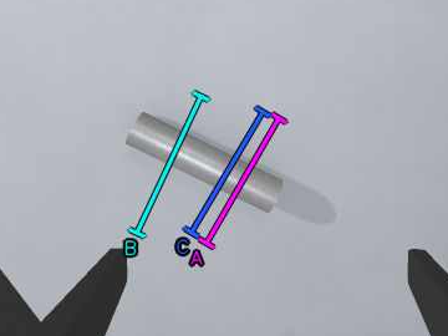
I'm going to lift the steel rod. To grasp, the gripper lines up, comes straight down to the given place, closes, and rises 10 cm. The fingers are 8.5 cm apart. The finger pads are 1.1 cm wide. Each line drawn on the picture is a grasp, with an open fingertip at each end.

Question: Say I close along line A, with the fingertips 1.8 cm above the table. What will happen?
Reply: It slips out of the fingers as they lift.
